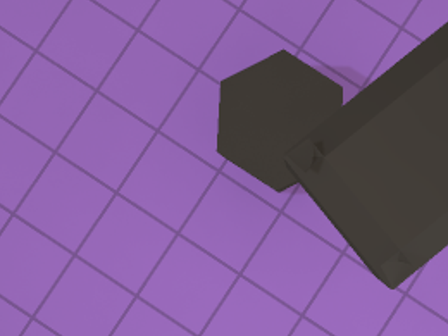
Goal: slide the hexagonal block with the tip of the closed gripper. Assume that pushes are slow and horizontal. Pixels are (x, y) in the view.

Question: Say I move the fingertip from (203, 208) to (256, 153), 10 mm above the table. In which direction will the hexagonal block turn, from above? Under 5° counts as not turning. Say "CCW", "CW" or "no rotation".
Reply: no rotation
